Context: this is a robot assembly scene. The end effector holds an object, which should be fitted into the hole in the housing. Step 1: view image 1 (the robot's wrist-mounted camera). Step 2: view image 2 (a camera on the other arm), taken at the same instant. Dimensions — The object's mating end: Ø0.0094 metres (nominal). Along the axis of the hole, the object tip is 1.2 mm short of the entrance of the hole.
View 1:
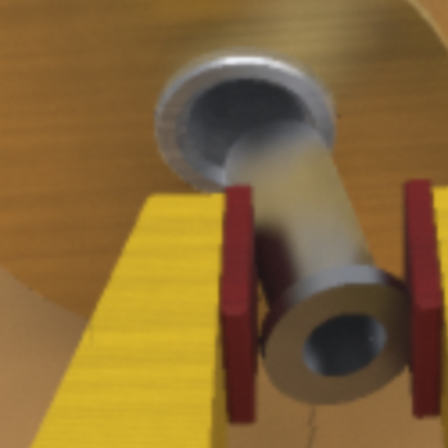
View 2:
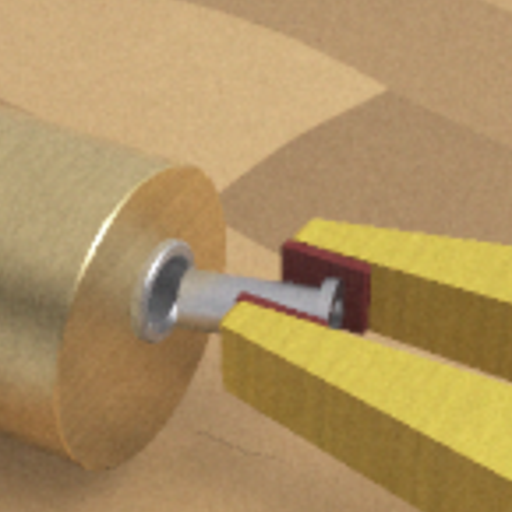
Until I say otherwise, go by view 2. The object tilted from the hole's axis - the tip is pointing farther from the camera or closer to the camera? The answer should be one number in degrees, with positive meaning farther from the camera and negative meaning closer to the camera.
-9
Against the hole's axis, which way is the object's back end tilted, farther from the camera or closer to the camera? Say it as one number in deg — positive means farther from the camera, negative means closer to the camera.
+9
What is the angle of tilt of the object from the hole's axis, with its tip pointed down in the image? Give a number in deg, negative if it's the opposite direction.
+10
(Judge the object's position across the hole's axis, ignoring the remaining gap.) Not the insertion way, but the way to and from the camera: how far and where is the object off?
3.5 mm too far from the camera
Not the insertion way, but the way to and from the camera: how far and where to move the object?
3.5 mm closer to the camera
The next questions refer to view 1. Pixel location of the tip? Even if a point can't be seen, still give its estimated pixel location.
(276, 162)
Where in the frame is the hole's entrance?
(246, 133)
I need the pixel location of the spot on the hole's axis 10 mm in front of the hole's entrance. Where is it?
(243, 208)
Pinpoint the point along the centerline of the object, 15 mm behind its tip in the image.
(317, 273)
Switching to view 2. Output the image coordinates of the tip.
(185, 298)
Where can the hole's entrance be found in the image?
(169, 293)
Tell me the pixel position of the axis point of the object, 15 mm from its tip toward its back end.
(280, 312)
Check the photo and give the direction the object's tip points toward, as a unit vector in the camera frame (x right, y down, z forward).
[-0.96, -0.17, 0.21]
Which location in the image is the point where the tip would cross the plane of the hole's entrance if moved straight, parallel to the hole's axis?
(178, 296)
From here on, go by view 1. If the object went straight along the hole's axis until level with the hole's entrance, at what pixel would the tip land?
(276, 153)
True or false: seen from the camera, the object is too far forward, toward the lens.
False
